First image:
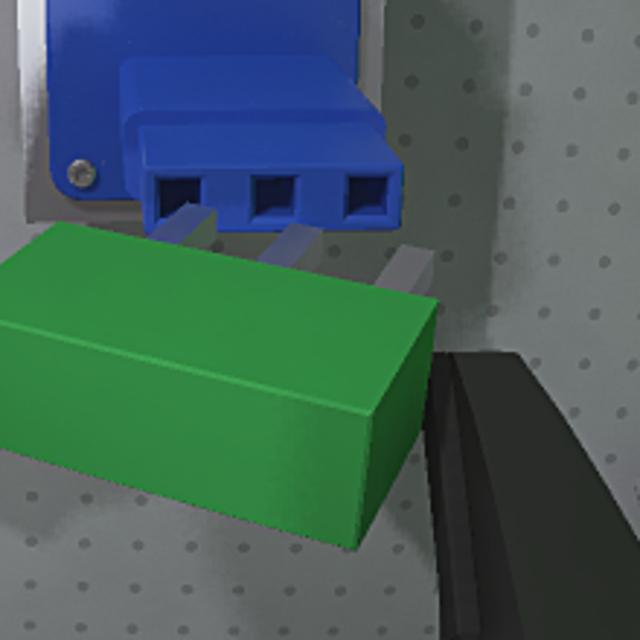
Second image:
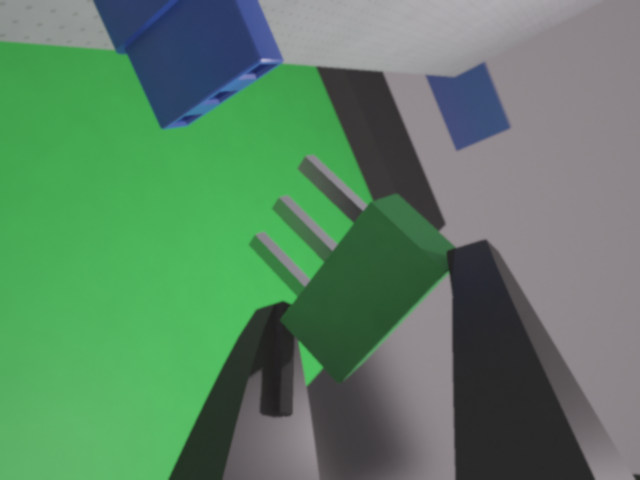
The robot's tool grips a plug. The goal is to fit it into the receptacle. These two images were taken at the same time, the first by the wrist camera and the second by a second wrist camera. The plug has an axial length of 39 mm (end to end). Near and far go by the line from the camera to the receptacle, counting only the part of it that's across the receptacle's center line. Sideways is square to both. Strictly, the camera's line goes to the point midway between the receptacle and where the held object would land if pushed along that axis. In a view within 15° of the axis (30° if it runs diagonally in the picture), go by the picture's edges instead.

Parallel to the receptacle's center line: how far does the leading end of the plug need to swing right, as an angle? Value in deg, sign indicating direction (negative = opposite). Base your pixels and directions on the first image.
-27.5

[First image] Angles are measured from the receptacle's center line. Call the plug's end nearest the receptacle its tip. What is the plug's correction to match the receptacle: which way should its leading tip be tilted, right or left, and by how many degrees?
Left, 27.5 degrees

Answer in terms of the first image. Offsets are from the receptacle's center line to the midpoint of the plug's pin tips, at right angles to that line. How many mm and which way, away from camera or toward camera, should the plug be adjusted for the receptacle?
3.9 mm away from the camera.

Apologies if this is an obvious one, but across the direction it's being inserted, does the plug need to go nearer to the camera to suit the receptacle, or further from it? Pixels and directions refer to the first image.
further

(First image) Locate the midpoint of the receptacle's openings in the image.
[275, 199]

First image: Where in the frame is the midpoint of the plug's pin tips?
[306, 241]

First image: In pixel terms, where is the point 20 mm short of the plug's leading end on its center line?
[233, 325]

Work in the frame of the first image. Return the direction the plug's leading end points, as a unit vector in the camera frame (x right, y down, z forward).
[0.48, -0.39, 0.79]

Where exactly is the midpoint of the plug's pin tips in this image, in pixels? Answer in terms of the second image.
[279, 201]

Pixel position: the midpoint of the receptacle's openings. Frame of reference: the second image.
[219, 97]

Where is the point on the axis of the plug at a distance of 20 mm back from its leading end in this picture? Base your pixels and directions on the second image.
[339, 261]

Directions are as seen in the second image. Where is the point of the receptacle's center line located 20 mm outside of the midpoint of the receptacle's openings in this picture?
[256, 180]

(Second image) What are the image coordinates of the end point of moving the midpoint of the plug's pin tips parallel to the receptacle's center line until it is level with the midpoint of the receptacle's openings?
[232, 95]

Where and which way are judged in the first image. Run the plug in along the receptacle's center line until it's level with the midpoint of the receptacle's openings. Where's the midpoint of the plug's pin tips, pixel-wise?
[272, 168]

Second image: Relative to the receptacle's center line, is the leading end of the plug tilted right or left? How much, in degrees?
19.5 degrees left

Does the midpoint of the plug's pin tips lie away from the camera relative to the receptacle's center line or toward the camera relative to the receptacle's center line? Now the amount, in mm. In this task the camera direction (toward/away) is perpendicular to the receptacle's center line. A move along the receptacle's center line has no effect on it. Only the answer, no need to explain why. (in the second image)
3.0 mm away

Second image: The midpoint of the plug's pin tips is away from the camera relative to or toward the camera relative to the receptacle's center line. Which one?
away
